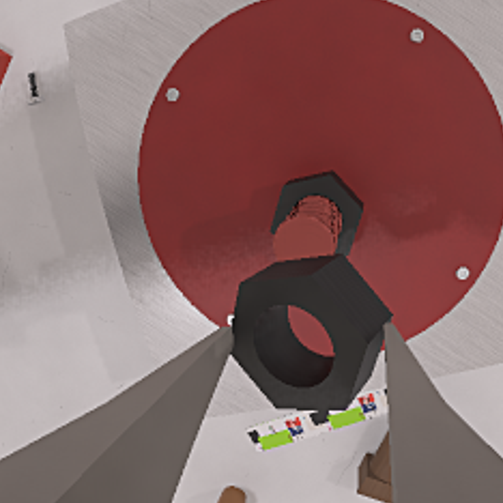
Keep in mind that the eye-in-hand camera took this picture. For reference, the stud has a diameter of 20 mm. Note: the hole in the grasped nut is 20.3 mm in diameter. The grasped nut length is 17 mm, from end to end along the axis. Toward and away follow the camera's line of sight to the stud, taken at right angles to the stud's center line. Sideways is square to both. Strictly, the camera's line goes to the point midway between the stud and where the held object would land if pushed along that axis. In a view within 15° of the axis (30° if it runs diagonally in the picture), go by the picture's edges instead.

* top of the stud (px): (303, 246)
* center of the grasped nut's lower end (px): (323, 319)
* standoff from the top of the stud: 39 mm
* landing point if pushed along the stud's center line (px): (334, 273)

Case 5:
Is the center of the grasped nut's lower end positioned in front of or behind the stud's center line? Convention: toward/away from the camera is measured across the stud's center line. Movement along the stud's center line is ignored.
behind

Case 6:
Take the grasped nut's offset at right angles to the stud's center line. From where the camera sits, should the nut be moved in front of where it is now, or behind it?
in front

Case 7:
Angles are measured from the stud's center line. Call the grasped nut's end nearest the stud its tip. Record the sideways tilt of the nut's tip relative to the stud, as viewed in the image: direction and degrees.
Right, 18°

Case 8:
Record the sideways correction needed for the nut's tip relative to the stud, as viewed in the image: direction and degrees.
Left, 18°

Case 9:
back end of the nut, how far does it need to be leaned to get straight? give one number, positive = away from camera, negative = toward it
-9°
